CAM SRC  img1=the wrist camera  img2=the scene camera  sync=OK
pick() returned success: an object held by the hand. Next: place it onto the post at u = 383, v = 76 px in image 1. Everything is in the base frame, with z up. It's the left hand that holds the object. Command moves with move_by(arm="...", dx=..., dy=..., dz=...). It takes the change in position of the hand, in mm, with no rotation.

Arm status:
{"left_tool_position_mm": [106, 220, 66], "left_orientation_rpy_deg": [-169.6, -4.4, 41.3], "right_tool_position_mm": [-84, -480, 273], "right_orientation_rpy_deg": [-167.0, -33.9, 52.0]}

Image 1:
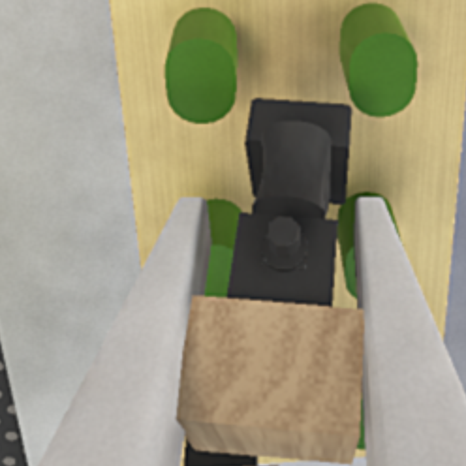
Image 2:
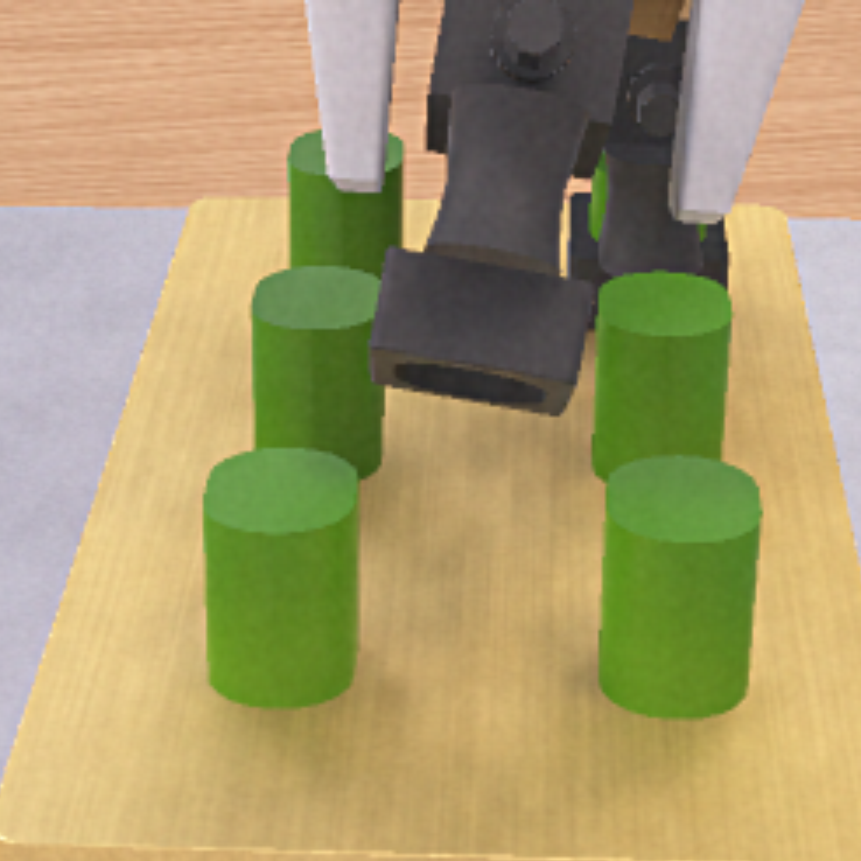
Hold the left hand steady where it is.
move_by(arm="left", dx=0, dy=0, dz=0)
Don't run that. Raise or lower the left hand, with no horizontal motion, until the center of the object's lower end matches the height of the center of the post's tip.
move_by(arm="left", dx=0, dy=0, dz=-7)
